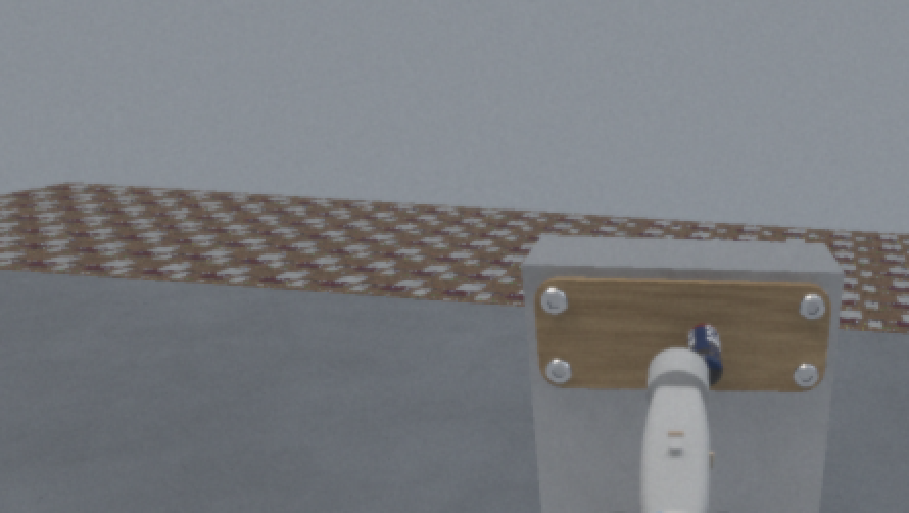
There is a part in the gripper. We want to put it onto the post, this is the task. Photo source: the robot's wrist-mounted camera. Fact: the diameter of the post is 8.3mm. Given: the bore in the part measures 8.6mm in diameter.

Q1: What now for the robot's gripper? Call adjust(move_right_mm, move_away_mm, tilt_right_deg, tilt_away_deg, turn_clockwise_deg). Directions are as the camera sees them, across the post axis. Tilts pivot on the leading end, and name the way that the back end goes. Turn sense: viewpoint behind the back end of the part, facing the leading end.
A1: adjust(6.5, 0.4, 1, -11, 0)
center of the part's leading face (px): [678, 373]
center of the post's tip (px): [705, 371]
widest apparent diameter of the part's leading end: 59 px
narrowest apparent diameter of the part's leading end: 50 px
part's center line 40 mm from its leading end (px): [675, 482]
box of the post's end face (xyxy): [691, 358, 719, 384]
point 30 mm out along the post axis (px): [709, 425]
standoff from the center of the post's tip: 1.5 mm
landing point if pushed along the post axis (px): [678, 371]
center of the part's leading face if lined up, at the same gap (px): [706, 374]
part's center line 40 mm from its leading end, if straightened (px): [677, 449]
